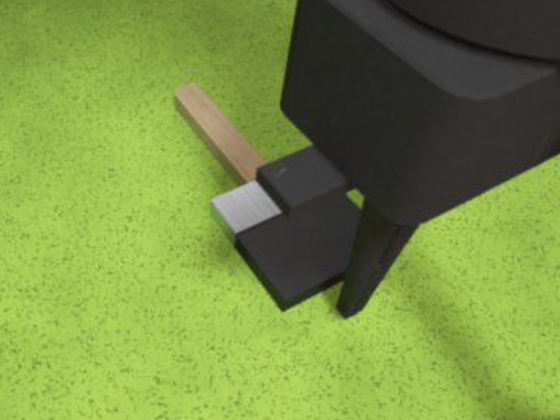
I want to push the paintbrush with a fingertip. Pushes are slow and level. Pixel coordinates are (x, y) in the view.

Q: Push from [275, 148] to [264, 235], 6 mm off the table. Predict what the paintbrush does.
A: It slides along with almost no turn.
